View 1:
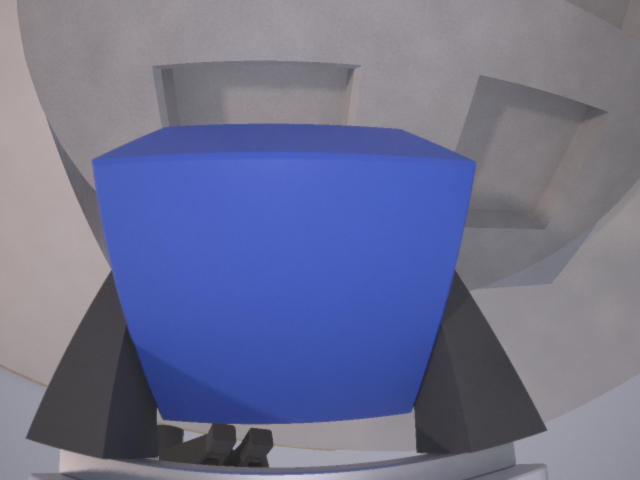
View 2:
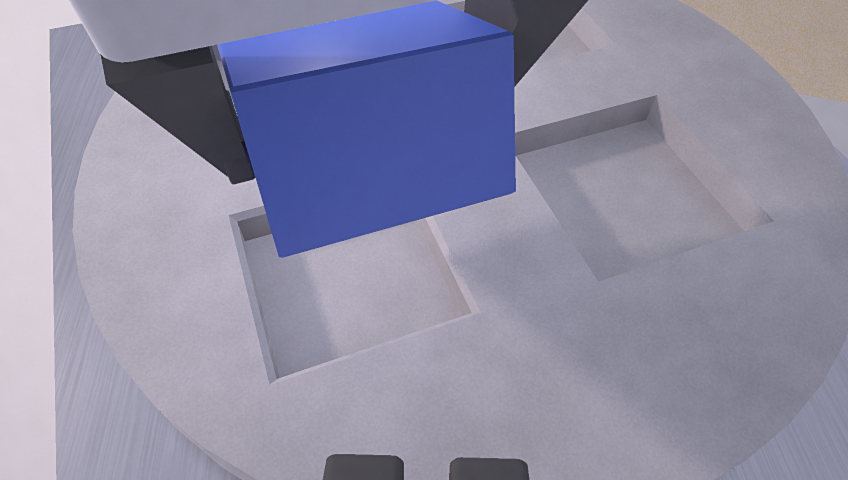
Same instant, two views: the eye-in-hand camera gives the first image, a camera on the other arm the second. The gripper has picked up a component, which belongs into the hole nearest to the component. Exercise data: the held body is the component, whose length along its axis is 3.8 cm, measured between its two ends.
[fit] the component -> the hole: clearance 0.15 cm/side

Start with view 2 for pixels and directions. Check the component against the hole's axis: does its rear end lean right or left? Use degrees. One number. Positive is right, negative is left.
-3

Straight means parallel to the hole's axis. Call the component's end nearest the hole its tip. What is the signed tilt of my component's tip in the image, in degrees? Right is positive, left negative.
3°

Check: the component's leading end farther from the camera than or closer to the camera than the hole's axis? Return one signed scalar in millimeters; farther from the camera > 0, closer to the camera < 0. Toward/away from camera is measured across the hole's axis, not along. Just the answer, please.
0

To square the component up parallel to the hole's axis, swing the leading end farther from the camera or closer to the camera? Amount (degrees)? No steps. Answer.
Farther, 21°

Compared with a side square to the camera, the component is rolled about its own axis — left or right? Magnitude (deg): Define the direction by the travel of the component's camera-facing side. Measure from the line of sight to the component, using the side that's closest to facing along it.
Right, 12°

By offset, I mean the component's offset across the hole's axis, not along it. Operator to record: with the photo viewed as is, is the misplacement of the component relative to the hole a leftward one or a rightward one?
Rightward
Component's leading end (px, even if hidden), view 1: (282, 234)
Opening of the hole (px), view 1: (256, 150)
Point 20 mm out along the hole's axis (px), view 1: (251, 185)
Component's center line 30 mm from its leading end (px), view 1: (284, 299)
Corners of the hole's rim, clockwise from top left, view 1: (158, 71), (355, 70), (334, 216), (185, 215)
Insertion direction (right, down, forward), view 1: [-0.07, -0.72, 0.69]
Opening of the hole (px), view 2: (348, 261)
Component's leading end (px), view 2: (370, 176)
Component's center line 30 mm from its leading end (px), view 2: (351, 65)
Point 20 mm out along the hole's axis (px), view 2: (341, 223)
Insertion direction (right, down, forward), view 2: [-0.02, 0.59, 0.81]
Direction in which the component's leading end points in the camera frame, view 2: [0.10, 0.83, 0.55]
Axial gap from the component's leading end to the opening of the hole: 38 mm
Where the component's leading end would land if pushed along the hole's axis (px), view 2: (377, 257)
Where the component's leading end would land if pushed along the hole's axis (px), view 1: (283, 155)

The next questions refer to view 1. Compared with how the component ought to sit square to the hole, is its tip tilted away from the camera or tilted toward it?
Away from the camera

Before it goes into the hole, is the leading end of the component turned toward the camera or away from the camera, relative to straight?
away
